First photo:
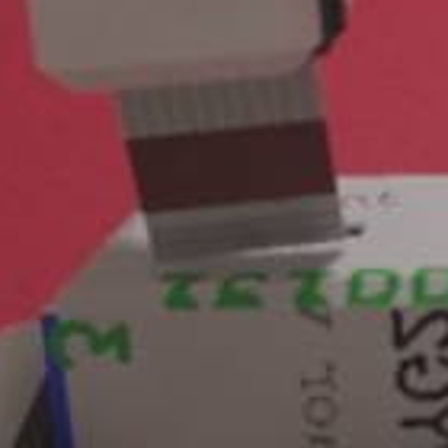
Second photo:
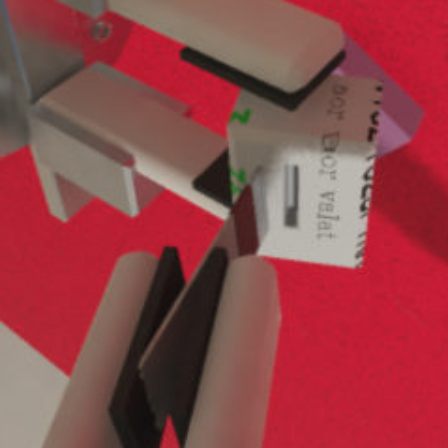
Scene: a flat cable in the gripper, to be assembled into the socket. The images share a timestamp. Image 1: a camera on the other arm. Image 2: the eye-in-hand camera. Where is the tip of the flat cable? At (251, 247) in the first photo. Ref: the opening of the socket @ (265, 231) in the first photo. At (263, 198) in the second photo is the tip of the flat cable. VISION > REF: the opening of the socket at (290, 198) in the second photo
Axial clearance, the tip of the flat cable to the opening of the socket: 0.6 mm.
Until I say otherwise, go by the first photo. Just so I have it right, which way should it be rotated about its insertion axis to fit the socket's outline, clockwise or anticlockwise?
Clockwise

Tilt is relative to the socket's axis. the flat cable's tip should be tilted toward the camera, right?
yes

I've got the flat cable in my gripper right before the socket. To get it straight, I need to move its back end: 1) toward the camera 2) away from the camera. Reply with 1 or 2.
2

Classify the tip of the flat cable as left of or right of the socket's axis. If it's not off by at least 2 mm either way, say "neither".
neither

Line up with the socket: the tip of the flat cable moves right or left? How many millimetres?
Right, 1.1 mm

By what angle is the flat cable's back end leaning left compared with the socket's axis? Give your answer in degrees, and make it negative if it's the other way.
6

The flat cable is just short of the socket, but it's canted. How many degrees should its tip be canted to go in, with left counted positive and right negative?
+6°

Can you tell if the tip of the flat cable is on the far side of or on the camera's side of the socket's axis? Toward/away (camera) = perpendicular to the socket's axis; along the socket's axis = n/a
Camera's side

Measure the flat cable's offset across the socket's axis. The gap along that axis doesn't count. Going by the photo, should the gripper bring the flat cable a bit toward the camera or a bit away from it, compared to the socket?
A bit away from the camera, 4.0 mm.
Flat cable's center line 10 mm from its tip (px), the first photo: (225, 126)
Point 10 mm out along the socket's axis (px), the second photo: (277, 251)
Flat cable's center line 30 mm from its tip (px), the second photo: (165, 372)
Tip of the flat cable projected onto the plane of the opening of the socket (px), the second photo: (264, 195)
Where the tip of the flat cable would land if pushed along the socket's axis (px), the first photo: (252, 255)
